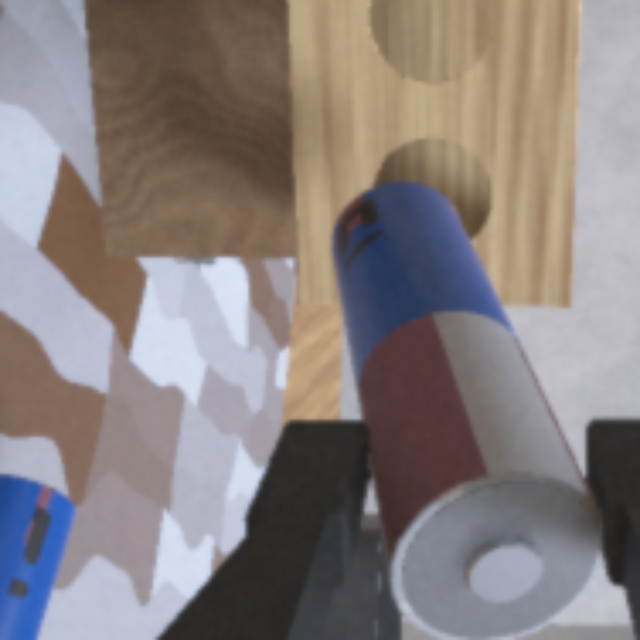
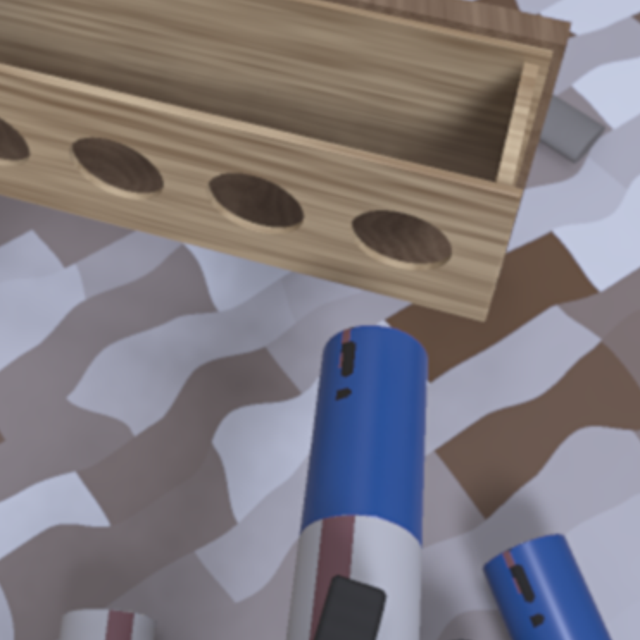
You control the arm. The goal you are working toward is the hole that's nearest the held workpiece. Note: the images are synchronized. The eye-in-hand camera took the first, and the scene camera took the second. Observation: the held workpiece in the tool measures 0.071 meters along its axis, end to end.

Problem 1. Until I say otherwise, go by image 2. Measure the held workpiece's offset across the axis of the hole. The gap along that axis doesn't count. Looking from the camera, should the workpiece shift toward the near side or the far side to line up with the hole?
Near side
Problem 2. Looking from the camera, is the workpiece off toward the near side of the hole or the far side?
Far side
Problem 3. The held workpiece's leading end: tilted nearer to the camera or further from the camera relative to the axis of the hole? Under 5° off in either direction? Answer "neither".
further
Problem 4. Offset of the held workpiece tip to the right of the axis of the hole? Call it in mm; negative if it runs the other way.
1.6
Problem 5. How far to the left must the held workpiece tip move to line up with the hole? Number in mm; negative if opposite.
1.6
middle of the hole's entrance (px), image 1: [432, 196]
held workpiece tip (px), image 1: [397, 241]
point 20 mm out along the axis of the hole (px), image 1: [424, 225]
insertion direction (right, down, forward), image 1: [0.01, -0.24, 0.97]
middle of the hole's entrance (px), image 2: [400, 241]
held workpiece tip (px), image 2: [375, 357]
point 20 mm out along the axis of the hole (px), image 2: [376, 324]
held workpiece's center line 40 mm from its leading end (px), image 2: [360, 545]
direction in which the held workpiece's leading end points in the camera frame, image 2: [0.11, -0.64, 0.76]
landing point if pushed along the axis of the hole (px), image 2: [405, 252]
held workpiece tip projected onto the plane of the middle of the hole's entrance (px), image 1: [410, 203]
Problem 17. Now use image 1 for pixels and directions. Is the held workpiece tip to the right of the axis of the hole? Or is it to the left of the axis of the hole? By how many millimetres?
left, 4.0 mm
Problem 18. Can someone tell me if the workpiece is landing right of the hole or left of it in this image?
It's landing left of it.
